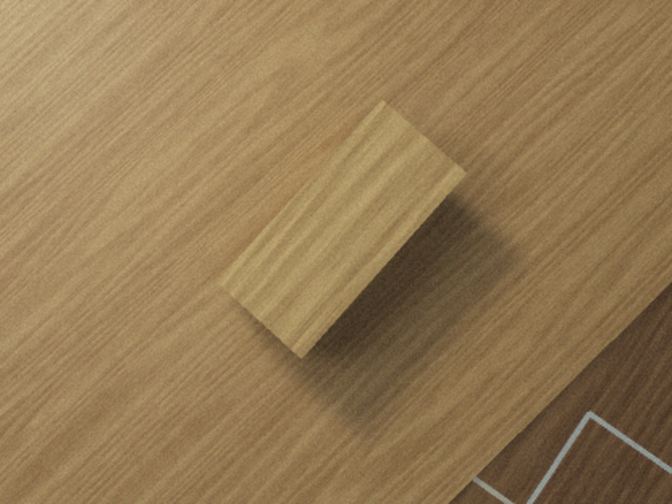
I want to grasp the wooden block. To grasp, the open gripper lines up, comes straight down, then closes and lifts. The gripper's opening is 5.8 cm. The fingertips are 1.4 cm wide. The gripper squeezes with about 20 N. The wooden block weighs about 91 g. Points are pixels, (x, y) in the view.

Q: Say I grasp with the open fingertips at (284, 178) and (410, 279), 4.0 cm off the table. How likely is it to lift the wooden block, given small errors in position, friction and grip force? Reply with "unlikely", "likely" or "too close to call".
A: too close to call
